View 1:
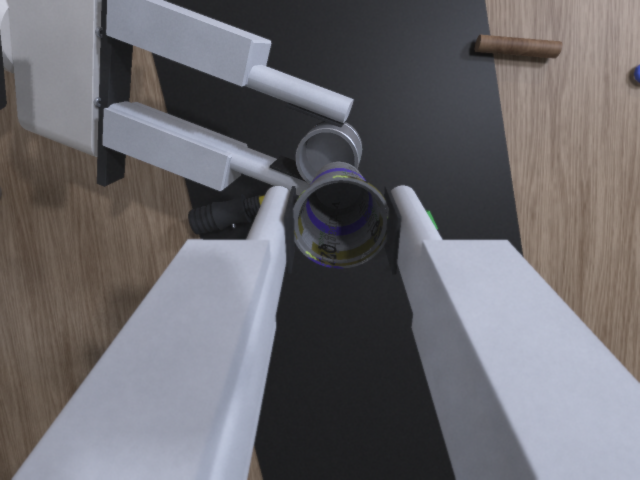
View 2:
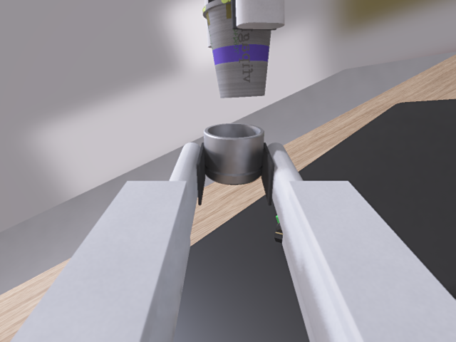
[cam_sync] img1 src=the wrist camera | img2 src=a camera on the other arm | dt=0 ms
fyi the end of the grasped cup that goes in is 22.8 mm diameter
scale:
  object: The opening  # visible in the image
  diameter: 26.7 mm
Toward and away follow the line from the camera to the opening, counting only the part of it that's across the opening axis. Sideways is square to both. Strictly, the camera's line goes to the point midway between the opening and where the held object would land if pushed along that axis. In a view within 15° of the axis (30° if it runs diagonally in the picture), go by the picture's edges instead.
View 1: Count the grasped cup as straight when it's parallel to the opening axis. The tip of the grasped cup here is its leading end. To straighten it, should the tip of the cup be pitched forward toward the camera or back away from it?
The tip should be pitched forward toward the camera.

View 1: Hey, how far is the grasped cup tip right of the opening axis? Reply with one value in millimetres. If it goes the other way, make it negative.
9.8

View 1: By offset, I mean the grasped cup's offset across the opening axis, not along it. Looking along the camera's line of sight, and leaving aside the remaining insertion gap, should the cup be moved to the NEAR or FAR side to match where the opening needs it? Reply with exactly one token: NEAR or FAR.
NEAR

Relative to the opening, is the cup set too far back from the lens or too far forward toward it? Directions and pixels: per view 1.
Too far back from the lens, 3.7 mm.

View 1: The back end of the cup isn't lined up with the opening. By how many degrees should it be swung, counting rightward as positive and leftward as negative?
-8°

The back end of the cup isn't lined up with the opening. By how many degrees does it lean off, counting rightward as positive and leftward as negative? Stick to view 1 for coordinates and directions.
+8°

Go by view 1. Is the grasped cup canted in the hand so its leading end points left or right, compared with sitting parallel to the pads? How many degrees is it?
0 degrees
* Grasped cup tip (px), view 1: (338, 186)
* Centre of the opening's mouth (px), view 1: (326, 160)
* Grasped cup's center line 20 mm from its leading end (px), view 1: (339, 203)
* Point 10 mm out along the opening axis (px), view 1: (323, 166)
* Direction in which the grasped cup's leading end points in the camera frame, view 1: [0.03, -0.44, 0.90]
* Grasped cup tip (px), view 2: (242, 97)
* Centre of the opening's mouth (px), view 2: (233, 130)
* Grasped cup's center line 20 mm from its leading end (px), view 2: (240, 55)
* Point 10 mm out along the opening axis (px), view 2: (234, 110)
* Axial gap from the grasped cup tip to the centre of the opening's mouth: 15.0 mm
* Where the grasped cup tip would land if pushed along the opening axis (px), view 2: (241, 125)
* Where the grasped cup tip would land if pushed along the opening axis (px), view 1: (342, 176)

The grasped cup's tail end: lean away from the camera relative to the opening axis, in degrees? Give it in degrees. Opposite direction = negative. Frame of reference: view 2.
8
